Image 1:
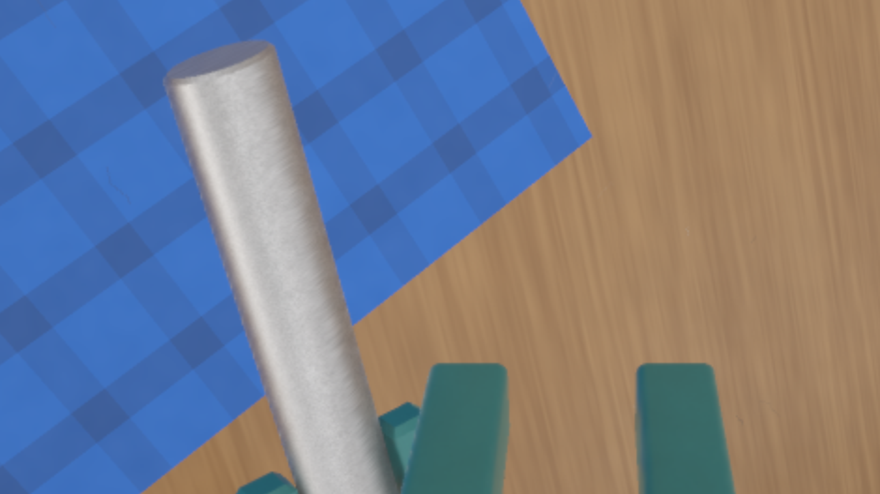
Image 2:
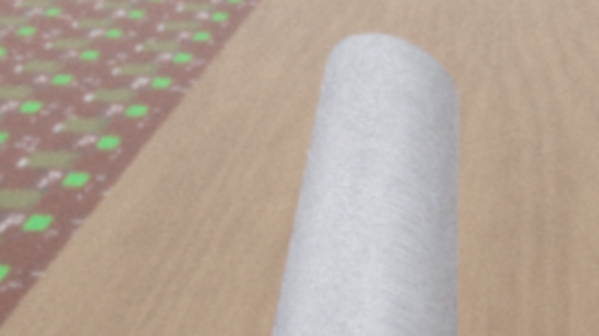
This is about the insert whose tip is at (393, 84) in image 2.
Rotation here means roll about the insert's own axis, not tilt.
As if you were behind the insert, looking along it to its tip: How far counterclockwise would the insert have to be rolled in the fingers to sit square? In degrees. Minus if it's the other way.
30
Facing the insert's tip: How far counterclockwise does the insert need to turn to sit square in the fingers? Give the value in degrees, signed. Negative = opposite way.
-30
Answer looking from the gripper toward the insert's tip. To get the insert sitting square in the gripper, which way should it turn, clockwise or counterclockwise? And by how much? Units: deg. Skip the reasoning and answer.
Counterclockwise, 30 deg
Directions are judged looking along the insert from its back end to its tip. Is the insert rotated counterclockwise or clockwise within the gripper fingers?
Clockwise
